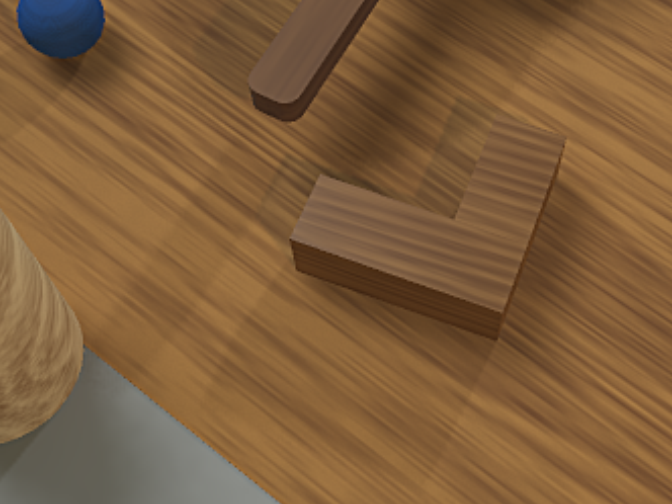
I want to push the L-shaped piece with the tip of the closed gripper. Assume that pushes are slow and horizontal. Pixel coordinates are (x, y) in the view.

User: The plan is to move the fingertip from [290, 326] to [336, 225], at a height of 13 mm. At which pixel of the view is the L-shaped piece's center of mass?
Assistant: [446, 234]

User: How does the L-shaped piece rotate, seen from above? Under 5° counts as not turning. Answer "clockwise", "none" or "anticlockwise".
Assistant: clockwise
